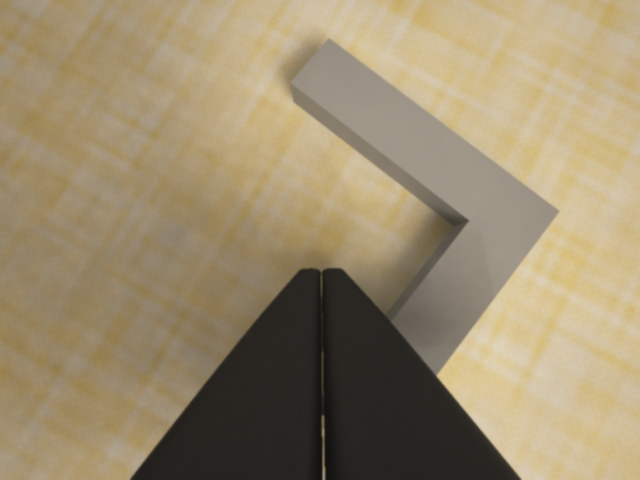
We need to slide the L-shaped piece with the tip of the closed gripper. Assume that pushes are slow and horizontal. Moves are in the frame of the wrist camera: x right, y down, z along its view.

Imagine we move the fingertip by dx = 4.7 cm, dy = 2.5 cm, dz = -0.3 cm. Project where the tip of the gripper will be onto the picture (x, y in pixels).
(502, 375)

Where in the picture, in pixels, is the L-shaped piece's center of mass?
(417, 229)

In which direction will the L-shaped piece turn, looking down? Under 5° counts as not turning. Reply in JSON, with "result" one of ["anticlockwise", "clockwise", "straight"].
{"result": "anticlockwise"}

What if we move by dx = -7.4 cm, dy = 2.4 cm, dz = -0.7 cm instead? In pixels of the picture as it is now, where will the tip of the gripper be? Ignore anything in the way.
(25, 380)

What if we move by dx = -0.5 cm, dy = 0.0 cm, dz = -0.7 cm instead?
(299, 283)

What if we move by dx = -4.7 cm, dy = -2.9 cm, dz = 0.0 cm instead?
(145, 171)
